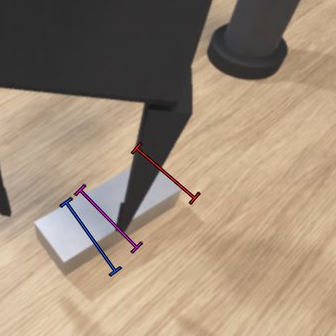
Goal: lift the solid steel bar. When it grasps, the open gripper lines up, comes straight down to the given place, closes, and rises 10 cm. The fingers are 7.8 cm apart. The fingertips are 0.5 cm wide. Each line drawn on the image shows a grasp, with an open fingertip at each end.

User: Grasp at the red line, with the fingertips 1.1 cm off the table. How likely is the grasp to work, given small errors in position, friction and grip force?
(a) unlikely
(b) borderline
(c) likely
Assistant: a
